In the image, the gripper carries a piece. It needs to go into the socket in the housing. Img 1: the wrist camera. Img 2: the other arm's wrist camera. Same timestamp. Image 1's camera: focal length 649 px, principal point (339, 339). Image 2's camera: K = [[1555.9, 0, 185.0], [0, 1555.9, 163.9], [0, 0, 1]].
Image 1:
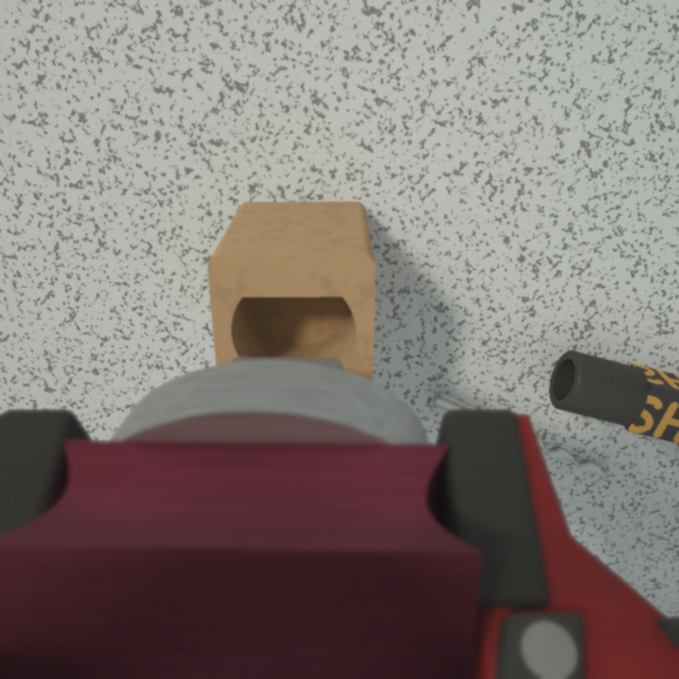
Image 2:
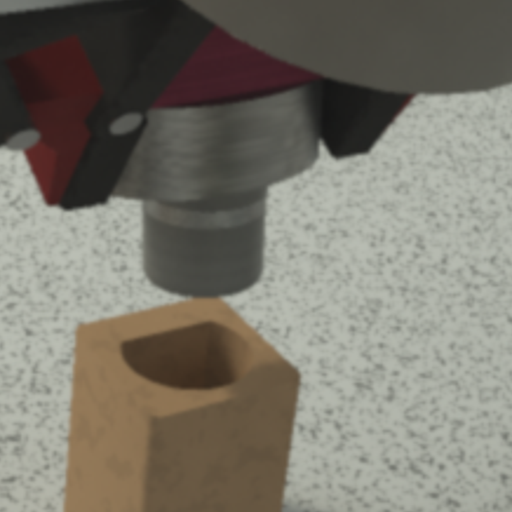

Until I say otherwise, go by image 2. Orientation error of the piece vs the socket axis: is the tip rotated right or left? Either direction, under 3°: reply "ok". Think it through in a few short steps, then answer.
Tip at (202, 272)
30 mm back along its center line: (207, 96)
If it were straight, that would be at (221, 102)
The difference has a component of 14.7 px left
At about 6.53 px/mm, that's 14.7 / 6.53 = 2.3 mm
Its back end leans asin(2.3 / 30) = 4° that way, so its tip points right
=> right
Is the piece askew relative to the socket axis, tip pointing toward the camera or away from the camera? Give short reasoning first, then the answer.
If it were straight, the piece would be seen about 60° from end-on
It's seen about 64° from end-on
Its back end leans 64 - 60 = 4° away from the camera, so its tip points toward the camera
=> toward
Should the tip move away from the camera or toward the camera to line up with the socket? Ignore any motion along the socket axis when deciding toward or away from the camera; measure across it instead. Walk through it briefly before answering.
Image 2: tip at (202, 272), socket at (187, 351)
Image 1: tip at (287, 389), socket at (293, 333)
Let g be the gap along the axis, d the offset away from image 2's camera, and s the offset to the right in image 2
s ≈ 1.1 mm
In image 2 it looks 13.0 mm out along the axis: 0.84 g + 0.54 d = 13.0
In image 1 it looks 8.8 mm out along the axis: 0.42 g - 0.83 d + 0.38 s = 8.8
Solving: g = 16.6 mm, d = -1.7 mm
=> away
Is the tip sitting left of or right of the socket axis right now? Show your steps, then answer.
Tip at (202, 272), socket at (187, 351)
Gap along the axis ≈ 16.6 mm
Pushed straight in, it lands at (193, 358)
Its miss has a component of 6.9 px right
Scale that way ≈ 6.02 px/mm
Offset = 6.9 / 6.02 = 1.1 mm
=> right
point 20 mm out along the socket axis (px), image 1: (285, 387)
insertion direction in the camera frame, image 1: [-0.01, -0.42, 0.91]
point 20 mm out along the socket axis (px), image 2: (198, 247)
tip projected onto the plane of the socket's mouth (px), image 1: (293, 343)
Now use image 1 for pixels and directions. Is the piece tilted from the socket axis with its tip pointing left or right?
right
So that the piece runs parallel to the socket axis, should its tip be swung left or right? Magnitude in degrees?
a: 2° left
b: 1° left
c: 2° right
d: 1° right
a
